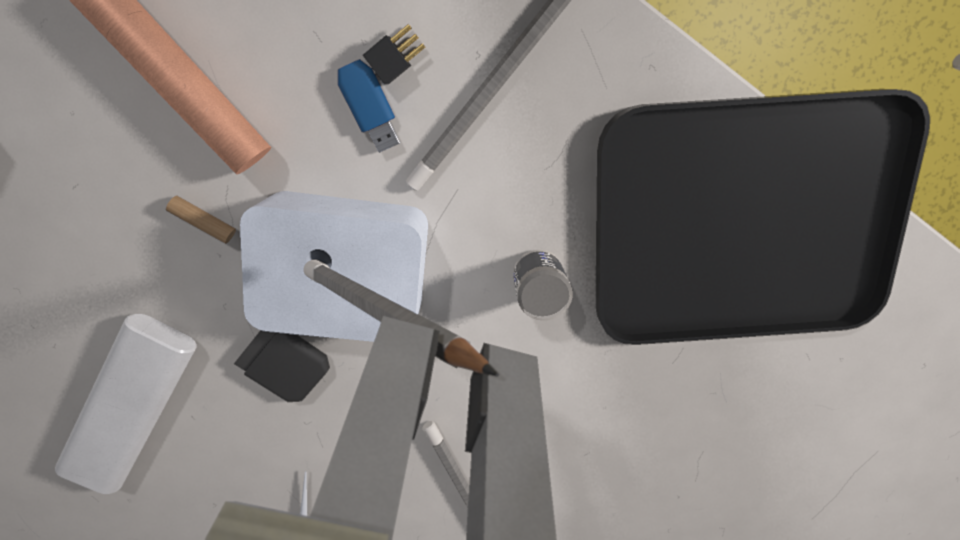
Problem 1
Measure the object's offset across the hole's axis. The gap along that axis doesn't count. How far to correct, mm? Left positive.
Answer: 4 mm
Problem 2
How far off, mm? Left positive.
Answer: -4 mm
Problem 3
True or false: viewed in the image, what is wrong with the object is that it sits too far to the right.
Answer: True
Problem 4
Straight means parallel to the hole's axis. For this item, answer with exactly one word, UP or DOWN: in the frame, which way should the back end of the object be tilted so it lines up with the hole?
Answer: DOWN
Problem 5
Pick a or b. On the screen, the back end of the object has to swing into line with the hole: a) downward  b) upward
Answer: a
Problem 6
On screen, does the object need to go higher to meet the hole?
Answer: No
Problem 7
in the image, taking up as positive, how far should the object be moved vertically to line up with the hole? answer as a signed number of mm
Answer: -4 mm
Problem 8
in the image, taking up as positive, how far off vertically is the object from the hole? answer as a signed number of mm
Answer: +4 mm
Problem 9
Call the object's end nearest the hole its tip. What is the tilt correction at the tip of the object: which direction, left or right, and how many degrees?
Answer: Right, 32.7°
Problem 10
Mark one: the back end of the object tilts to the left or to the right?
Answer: right
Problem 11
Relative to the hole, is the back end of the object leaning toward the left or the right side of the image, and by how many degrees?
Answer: Toward the right side, 32.7 degrees
